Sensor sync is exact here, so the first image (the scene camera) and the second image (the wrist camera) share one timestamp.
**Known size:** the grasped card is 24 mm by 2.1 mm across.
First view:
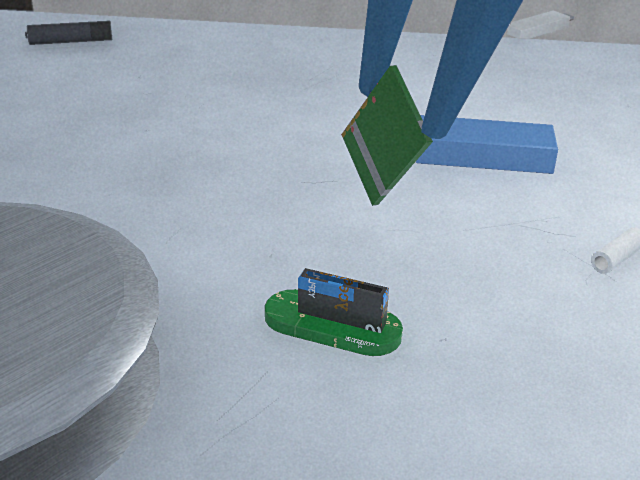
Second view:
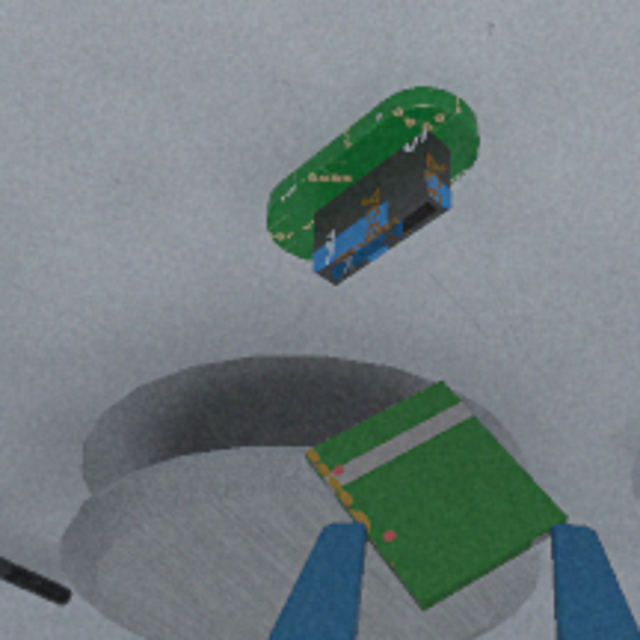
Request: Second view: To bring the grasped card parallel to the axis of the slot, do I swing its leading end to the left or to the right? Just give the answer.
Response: Right
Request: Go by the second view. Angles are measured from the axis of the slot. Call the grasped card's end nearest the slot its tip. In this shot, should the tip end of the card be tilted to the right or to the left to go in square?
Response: It should be tilted to the right.
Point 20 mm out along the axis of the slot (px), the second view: (379,338)
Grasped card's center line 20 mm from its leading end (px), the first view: (390,129)
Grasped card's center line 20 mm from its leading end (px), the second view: (448,506)
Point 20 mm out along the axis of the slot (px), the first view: (345,226)
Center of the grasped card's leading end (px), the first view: (359,169)
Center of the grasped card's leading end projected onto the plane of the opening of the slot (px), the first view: (353,277)
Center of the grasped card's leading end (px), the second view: (374,419)
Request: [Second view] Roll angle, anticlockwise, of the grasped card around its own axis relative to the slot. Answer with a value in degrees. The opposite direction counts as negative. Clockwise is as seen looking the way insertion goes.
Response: -41
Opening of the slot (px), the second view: (379,242)
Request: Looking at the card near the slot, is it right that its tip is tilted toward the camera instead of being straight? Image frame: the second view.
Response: No
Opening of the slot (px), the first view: (343,281)
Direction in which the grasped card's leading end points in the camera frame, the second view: [-0.54, -0.67, 0.51]
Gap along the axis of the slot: 3.8 cm
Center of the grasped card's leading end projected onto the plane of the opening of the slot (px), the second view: (375,226)
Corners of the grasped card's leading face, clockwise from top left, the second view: (303,451), (441,379), (442,388), (306,460)
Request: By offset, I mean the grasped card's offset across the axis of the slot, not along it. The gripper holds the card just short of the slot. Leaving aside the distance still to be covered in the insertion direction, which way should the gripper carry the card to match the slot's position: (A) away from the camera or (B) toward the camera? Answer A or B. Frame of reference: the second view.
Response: A
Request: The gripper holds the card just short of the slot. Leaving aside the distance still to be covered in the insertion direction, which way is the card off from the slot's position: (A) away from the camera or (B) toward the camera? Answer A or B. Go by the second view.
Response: B
